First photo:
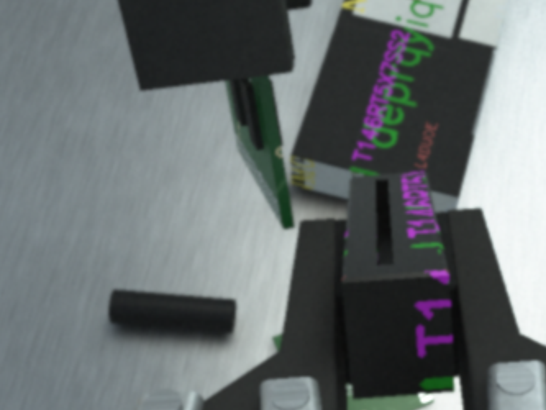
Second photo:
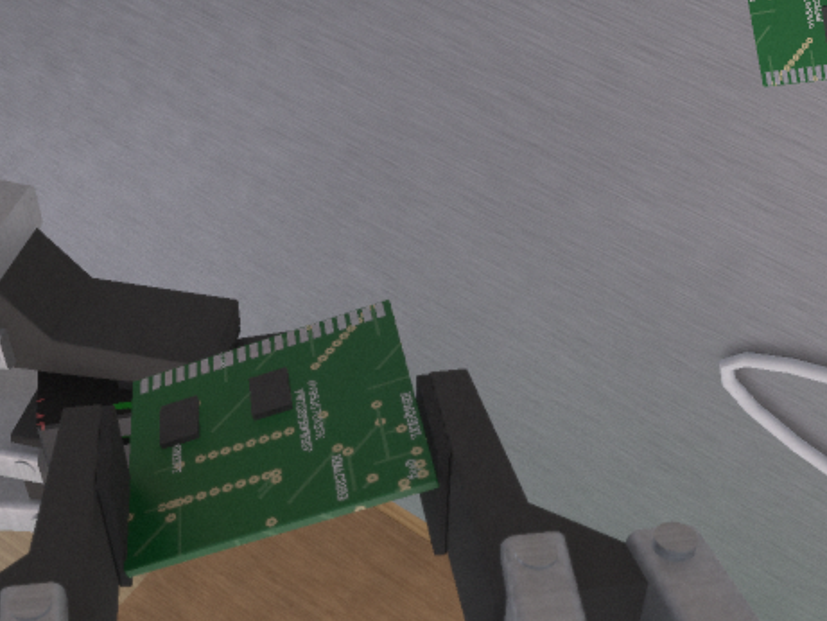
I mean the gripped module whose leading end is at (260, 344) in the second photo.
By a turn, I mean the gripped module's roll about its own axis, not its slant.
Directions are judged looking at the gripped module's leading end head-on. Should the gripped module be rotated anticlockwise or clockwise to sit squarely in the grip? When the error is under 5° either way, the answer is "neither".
anticlockwise
